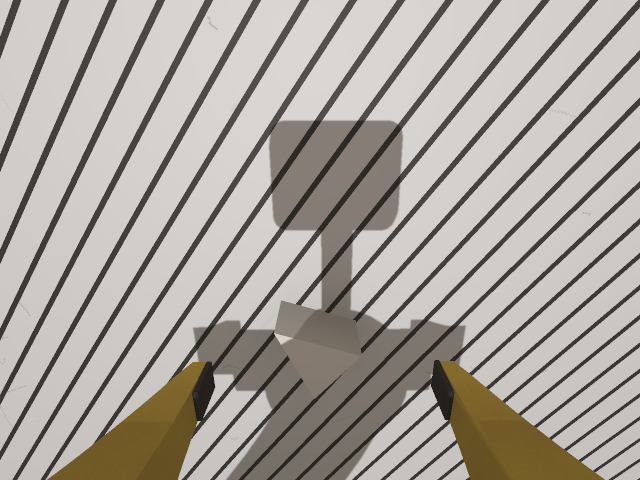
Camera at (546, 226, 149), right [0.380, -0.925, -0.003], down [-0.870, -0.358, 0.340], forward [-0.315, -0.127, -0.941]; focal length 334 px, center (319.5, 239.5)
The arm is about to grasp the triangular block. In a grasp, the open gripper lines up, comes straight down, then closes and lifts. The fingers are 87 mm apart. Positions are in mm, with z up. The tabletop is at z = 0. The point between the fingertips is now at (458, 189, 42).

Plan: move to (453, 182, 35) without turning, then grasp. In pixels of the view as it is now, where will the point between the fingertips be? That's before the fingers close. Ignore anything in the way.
(331, 375)

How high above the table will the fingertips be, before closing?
35 mm

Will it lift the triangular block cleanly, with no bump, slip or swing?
No.

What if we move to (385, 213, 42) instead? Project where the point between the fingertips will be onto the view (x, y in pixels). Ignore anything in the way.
(213, 476)

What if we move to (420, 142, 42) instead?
(385, 468)

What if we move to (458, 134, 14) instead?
(423, 366)

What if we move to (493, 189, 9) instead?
(351, 265)

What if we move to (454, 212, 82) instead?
(242, 459)

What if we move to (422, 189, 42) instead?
(290, 435)
